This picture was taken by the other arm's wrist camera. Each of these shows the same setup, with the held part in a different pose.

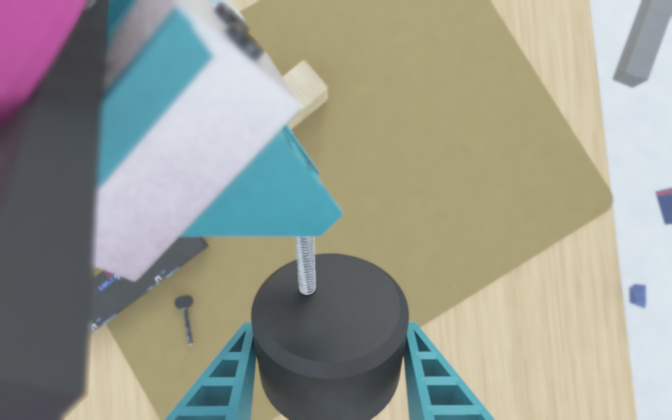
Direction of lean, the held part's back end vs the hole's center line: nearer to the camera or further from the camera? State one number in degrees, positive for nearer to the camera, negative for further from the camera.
0

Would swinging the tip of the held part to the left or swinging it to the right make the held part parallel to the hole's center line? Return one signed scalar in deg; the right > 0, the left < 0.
0

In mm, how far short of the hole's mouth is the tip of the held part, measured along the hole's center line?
0 mm

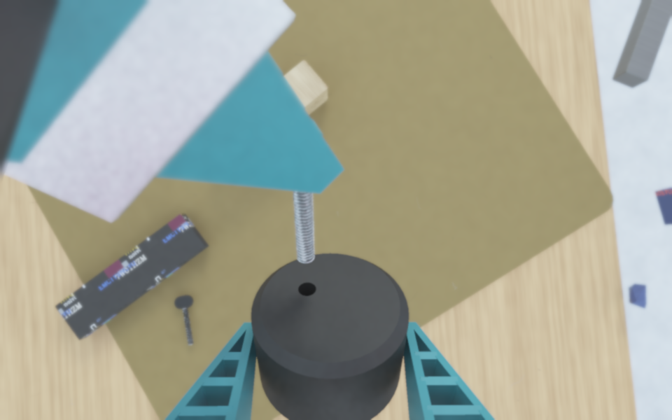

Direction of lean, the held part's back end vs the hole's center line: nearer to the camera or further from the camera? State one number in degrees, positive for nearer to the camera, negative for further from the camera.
0

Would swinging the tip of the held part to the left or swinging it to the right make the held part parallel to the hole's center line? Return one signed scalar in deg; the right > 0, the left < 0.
0

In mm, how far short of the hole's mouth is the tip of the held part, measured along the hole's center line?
10 mm

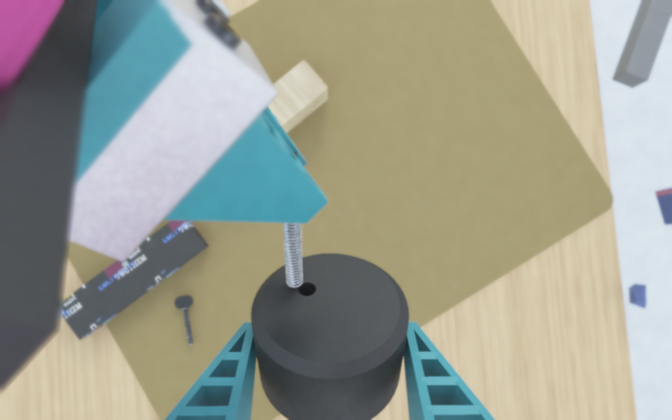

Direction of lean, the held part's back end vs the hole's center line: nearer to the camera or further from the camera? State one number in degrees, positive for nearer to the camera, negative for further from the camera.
-4

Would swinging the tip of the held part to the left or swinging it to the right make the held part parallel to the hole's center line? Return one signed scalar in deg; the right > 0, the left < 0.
1

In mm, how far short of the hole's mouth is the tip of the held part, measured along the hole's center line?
0 mm

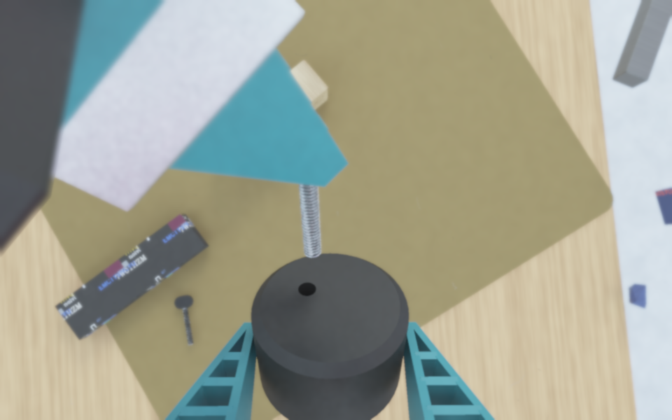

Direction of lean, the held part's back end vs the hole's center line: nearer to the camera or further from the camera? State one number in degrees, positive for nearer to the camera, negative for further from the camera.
-1

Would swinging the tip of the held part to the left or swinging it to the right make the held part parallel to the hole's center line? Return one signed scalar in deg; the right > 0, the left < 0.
-1

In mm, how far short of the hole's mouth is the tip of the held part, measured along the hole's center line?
10 mm

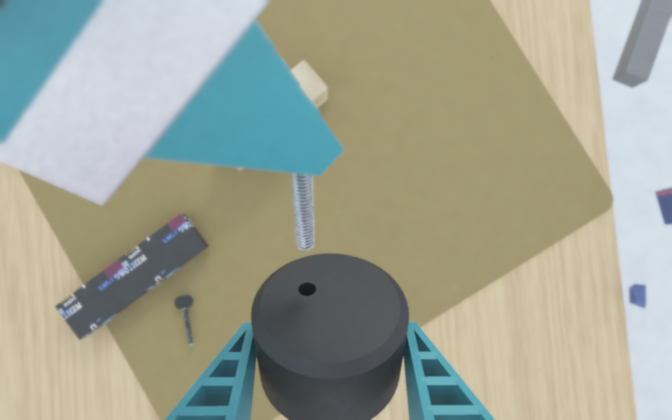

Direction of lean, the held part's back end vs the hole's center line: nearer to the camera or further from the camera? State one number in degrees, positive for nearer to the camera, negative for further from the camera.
0

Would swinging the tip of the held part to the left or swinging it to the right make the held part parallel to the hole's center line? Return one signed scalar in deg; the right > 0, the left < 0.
0

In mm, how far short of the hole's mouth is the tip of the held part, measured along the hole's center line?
14 mm

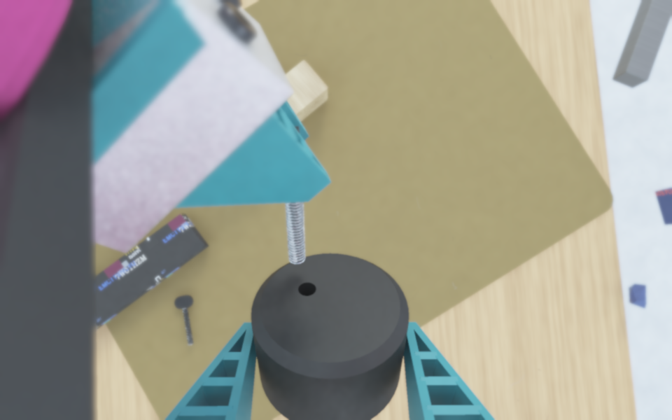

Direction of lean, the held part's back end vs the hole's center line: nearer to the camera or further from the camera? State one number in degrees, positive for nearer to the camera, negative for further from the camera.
0

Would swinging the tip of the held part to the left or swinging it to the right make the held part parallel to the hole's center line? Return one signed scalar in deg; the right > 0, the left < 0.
1

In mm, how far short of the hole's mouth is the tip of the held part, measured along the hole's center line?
5 mm

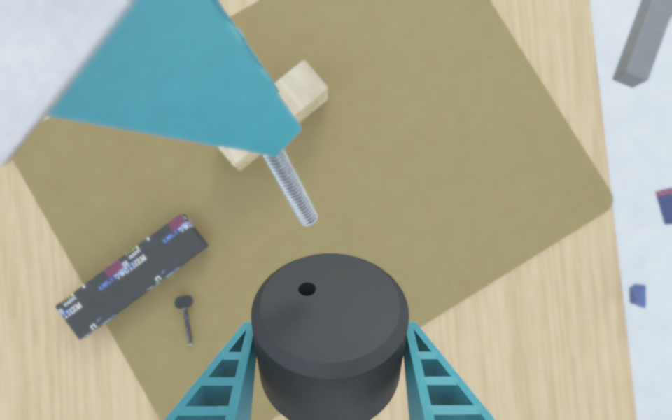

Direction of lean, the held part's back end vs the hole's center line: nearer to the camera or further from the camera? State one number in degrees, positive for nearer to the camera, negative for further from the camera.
9

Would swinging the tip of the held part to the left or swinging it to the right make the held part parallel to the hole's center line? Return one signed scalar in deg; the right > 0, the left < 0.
-18

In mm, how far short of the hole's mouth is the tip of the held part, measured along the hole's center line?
21 mm

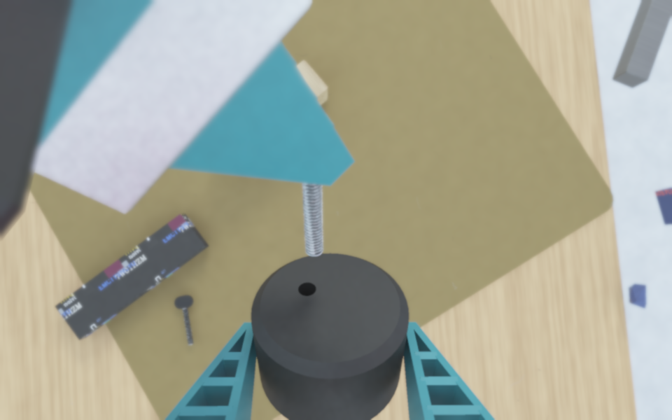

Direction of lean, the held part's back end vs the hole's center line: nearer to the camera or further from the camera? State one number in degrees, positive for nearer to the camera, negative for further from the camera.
0

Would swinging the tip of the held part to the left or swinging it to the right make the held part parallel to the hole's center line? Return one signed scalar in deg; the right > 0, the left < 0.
0

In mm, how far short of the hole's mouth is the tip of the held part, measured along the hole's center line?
12 mm
